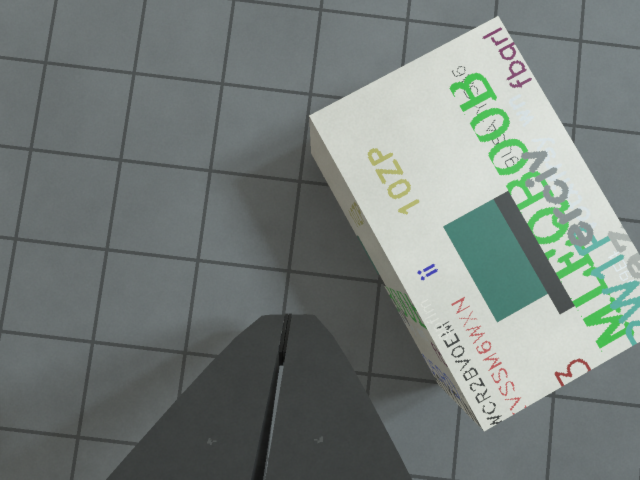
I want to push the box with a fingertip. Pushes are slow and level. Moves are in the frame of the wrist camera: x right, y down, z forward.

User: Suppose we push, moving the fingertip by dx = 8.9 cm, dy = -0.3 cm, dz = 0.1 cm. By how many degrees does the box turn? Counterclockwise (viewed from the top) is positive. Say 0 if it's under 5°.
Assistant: 37

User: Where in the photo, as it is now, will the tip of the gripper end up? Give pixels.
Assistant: [539, 309]

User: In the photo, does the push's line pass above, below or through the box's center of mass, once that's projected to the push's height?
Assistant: Below it

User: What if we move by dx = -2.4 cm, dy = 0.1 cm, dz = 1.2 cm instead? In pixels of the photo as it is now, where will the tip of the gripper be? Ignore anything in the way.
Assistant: [229, 316]
